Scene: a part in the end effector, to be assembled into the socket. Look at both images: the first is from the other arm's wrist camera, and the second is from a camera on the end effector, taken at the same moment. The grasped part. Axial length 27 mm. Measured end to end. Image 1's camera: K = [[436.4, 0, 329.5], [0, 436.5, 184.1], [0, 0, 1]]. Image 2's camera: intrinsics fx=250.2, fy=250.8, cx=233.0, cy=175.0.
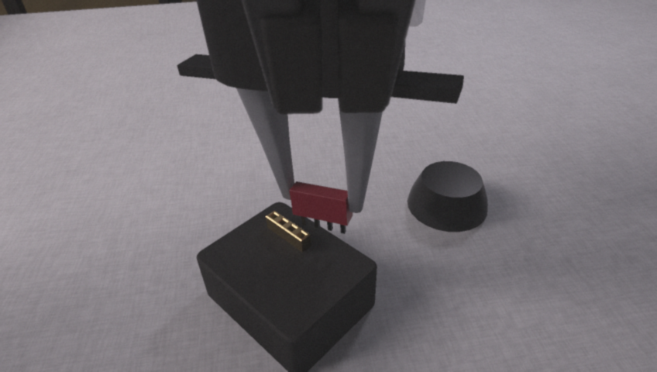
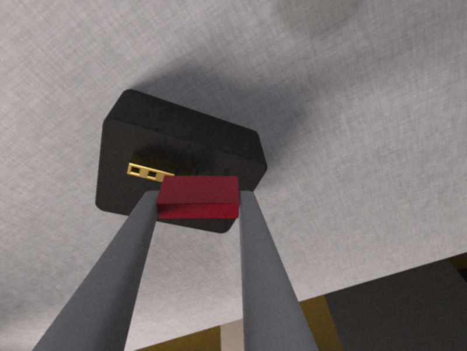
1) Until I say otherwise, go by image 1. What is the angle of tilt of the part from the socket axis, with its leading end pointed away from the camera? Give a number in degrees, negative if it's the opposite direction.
-2.5

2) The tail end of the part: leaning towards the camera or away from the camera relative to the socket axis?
away
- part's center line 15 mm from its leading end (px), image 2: (200,191)

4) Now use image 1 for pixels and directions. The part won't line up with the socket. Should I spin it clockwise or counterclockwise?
Spin it 21.6° clockwise.

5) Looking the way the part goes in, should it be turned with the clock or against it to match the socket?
With it

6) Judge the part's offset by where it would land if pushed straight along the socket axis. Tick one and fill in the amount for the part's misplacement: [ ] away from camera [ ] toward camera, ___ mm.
Toward camera, 6 mm

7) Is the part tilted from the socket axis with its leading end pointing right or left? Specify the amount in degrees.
2.2° right

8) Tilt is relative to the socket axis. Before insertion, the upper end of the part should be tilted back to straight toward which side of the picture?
Right
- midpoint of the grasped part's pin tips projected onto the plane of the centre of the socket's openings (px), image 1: (324,229)
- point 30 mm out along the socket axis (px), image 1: (282,184)

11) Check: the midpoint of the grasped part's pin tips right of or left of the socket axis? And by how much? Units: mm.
21 mm right

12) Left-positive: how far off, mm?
-21 mm
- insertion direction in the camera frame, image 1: [0.03, 0.78, 0.62]
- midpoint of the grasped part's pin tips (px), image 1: (323,227)
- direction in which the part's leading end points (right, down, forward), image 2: [-0.02, -0.63, 0.77]
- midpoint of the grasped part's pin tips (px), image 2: (203,170)
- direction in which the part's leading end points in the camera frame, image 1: [0.07, 0.81, 0.59]
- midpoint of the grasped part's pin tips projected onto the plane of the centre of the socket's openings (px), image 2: (203,169)
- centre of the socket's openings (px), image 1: (287,224)
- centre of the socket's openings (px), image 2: (160,176)
